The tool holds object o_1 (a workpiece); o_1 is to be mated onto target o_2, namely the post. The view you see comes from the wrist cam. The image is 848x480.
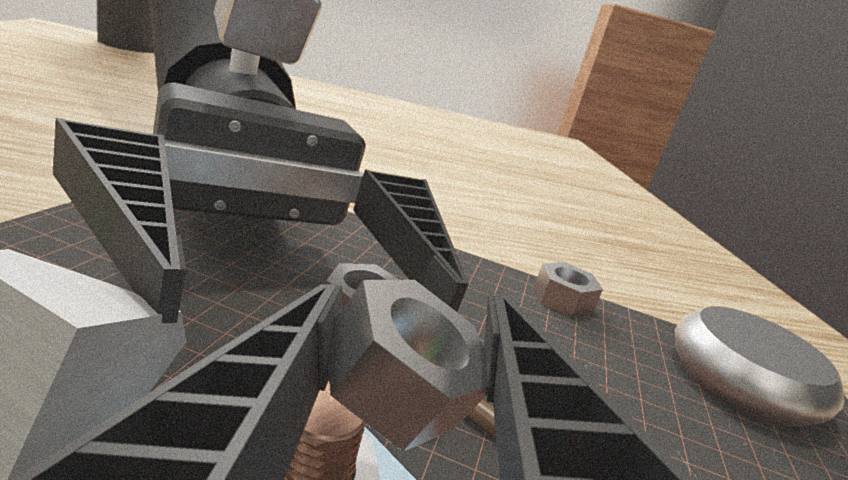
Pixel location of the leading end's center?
x=388, y=381
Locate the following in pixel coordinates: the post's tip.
x=327, y=406
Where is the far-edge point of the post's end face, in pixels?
x=335, y=382
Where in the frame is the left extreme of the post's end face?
x=290, y=398
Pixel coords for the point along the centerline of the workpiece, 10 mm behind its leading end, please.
x=412, y=353
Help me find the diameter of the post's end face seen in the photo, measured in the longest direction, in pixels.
77
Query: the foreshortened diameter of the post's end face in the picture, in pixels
55
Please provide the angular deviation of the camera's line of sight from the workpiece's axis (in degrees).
55
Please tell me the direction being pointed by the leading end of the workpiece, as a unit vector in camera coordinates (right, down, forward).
[-0.56, 0.74, 0.36]
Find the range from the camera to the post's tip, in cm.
13.3 cm
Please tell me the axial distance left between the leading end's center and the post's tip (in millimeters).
11
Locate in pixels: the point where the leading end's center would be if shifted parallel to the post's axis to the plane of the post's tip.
x=379, y=417
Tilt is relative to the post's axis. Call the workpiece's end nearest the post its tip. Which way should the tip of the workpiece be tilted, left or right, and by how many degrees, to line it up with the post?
Right, 21 degrees
